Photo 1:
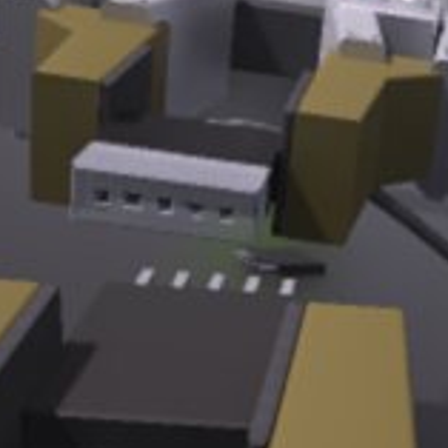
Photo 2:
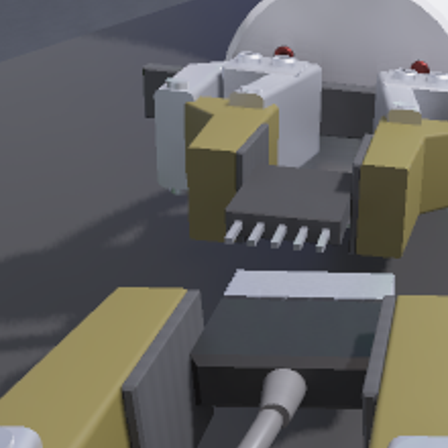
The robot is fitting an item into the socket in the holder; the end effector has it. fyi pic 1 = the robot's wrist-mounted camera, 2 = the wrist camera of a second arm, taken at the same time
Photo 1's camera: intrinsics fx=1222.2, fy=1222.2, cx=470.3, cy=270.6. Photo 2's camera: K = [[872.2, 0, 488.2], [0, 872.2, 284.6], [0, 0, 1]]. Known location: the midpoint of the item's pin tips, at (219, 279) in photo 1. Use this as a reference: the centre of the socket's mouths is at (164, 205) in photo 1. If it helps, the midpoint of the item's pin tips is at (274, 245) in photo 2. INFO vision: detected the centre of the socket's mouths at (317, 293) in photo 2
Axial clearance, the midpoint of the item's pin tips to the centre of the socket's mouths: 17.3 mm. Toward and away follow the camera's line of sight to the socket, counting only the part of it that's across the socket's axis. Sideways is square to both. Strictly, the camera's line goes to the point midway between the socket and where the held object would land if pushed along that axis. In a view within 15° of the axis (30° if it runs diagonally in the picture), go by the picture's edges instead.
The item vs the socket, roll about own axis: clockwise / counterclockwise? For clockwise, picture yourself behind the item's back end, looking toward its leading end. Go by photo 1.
counterclockwise
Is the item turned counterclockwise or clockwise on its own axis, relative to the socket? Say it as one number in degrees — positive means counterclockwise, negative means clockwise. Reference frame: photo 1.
4
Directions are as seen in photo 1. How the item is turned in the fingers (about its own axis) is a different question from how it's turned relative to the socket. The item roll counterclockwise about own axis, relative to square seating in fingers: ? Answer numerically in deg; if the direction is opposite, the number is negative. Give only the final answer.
0
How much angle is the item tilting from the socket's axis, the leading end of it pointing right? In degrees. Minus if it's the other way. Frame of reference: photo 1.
0
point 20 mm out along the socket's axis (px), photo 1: (118, 274)
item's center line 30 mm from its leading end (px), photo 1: (150, 430)
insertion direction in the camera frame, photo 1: [-0.01, -0.38, 0.92]
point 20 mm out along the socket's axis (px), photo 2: (337, 238)
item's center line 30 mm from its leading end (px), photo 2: (306, 183)
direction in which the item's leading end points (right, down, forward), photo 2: [0.02, 0.43, -0.90]
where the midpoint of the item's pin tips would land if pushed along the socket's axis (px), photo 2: (249, 293)
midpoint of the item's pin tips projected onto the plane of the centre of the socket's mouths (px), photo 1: (246, 219)
